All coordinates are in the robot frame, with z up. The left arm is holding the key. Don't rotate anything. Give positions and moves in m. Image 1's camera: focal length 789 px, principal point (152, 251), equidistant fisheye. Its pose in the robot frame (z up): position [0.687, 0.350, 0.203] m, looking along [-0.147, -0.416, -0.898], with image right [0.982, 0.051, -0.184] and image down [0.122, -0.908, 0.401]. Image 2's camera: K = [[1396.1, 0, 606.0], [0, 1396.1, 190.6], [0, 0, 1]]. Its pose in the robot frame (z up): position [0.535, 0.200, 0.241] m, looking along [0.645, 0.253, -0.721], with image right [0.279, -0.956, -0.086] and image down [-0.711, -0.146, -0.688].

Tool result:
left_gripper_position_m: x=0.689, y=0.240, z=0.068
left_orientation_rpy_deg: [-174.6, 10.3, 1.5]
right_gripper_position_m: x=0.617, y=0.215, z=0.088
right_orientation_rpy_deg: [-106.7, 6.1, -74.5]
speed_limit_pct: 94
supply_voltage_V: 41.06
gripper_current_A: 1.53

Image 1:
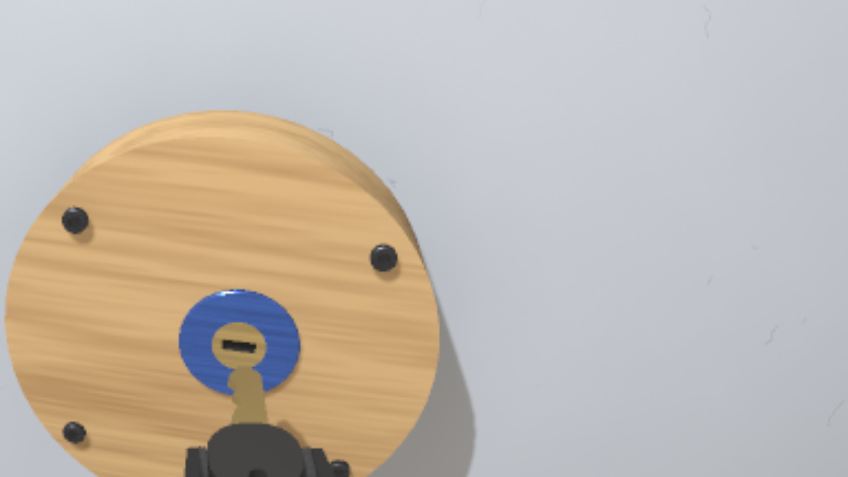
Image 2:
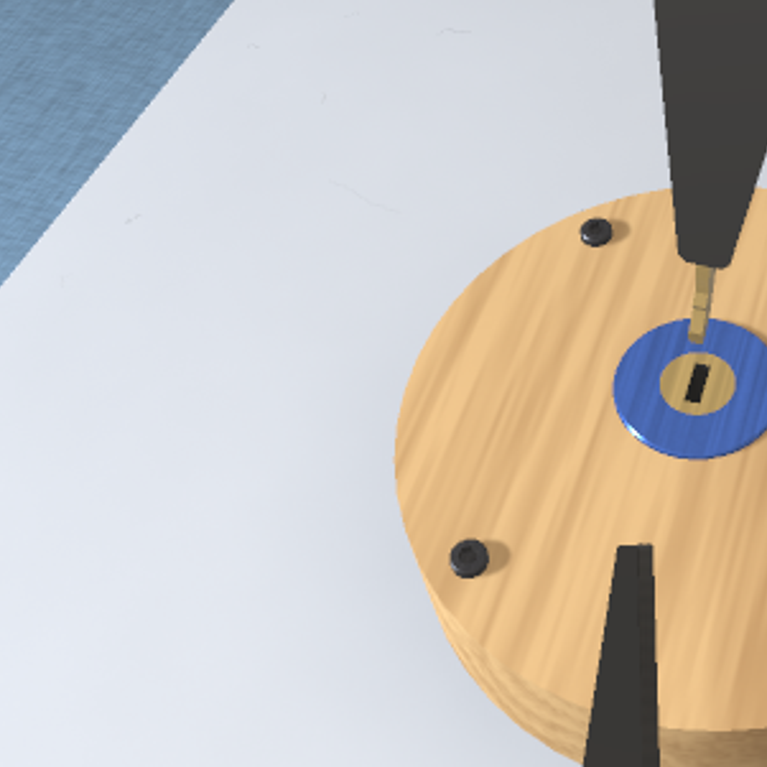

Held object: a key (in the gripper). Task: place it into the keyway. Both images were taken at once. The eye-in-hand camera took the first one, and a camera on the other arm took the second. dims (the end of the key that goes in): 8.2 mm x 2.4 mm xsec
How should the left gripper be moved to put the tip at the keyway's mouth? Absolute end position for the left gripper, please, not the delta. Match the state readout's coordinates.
x=0.687, y=0.240, z=0.057
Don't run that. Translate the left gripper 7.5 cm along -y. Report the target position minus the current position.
x=0.000, y=-0.075, z=0.000
